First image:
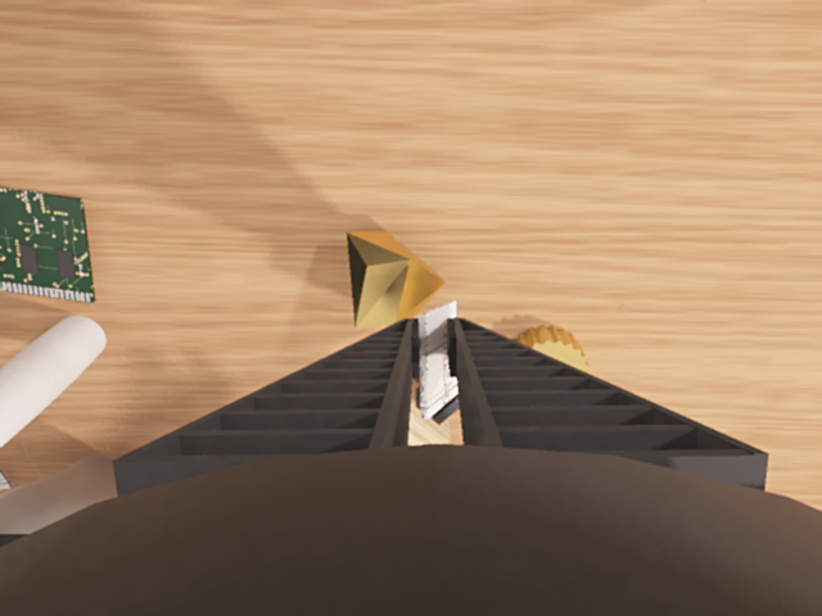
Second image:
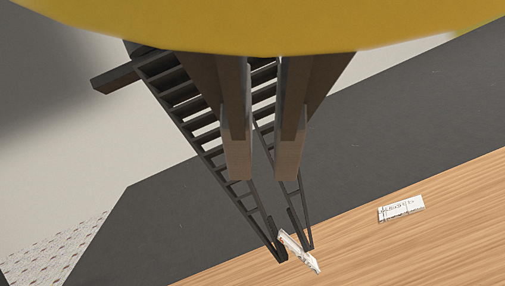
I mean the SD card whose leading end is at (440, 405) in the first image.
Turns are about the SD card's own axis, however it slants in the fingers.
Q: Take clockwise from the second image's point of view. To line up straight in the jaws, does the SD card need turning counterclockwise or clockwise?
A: Clockwise
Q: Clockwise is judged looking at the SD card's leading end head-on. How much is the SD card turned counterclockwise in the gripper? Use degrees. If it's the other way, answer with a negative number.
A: +25.0
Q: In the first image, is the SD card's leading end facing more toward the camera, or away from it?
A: Away
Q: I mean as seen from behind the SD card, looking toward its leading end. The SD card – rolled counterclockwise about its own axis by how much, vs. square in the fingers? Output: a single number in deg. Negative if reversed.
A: -25.0
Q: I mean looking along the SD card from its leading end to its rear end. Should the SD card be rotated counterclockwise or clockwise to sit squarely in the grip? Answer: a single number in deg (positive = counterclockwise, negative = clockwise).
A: -25.0
